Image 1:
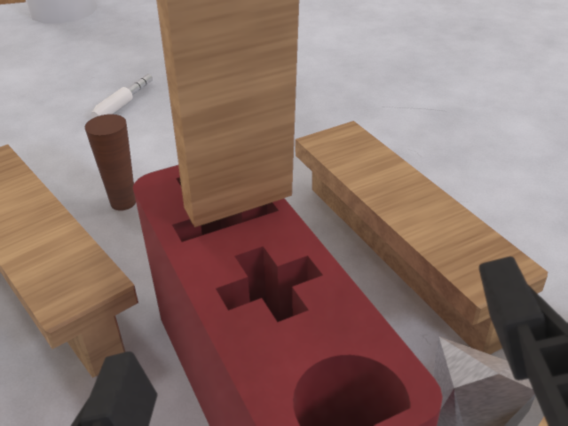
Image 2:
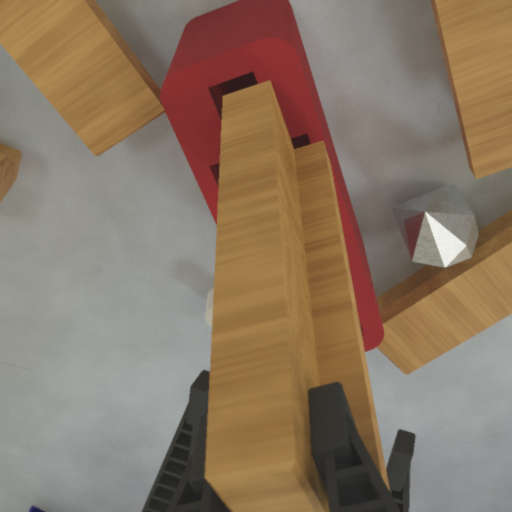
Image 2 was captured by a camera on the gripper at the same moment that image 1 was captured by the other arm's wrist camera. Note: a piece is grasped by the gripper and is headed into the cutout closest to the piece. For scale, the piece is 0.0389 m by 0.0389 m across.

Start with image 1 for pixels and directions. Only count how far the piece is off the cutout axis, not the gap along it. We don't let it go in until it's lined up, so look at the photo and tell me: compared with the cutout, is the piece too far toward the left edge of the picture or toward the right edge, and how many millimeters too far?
Toward the right edge, 5.5 mm
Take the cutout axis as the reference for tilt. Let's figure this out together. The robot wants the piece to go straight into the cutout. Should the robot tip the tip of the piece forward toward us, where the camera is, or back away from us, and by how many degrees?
Forward toward us, 7 degrees.
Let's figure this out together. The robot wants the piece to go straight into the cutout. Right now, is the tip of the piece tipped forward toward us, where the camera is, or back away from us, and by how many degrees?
Back away from us, 7 degrees.
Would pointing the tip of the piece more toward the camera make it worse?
No
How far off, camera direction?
0.8 mm too far from the camera.
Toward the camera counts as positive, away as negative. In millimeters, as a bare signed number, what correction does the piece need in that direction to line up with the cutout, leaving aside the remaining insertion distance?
0.8
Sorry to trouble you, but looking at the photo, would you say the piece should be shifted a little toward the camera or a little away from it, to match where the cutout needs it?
toward
